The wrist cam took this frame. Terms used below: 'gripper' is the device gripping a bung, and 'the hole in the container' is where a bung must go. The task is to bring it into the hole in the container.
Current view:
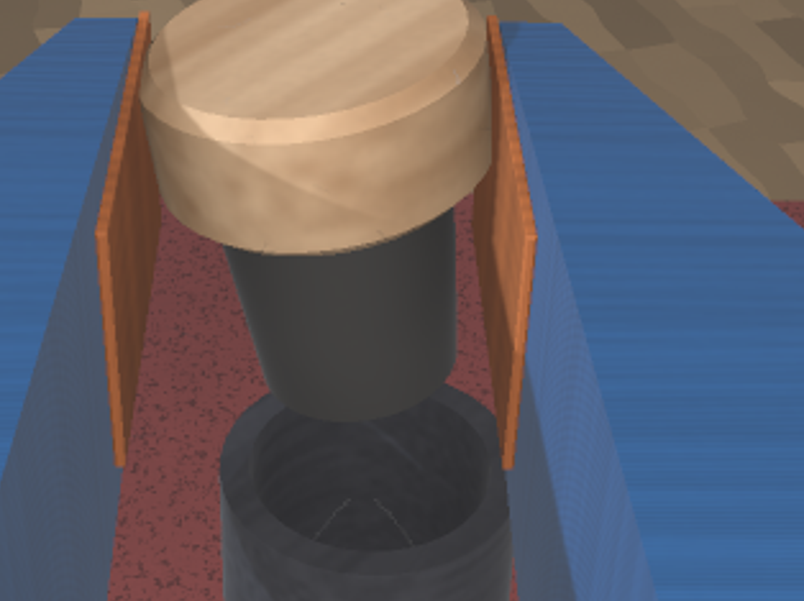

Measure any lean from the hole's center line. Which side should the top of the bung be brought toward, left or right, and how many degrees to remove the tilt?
Right, 8.5°
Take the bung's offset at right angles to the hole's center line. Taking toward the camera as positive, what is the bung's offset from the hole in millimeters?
-6 mm
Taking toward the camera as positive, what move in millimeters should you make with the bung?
6 mm
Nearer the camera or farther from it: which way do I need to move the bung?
Nearer the camera.
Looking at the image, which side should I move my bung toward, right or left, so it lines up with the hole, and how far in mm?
Right, 1 mm
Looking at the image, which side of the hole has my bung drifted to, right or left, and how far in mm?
Left, 1 mm
